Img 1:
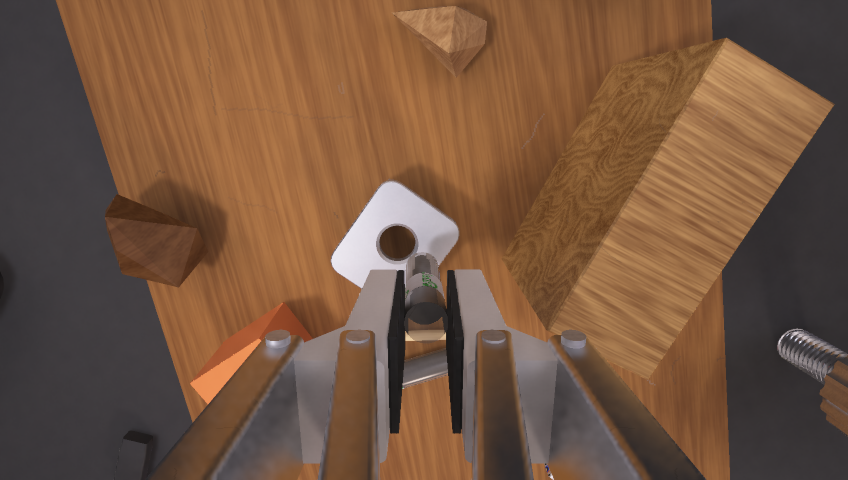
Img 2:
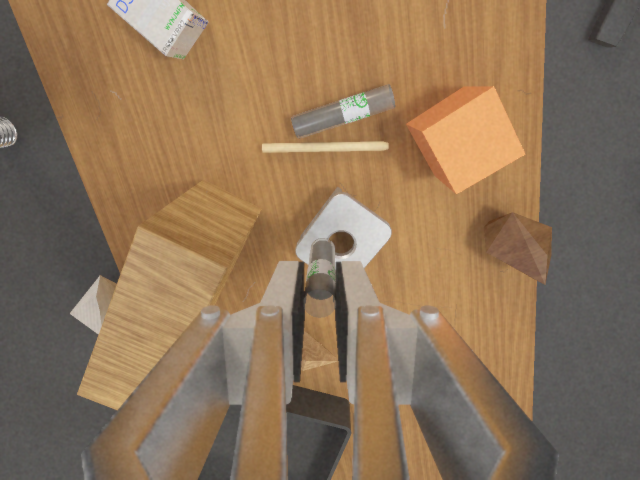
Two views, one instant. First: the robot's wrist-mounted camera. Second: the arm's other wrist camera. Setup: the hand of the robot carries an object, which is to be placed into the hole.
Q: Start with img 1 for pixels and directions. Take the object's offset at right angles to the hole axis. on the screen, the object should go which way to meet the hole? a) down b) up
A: b

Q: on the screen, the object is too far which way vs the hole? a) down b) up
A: a

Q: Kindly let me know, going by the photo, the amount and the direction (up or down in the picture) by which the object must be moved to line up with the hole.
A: Up, 4.4 mm

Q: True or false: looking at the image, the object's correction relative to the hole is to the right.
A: False

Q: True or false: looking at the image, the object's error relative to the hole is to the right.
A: True

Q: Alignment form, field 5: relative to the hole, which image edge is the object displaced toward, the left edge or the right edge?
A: Right edge
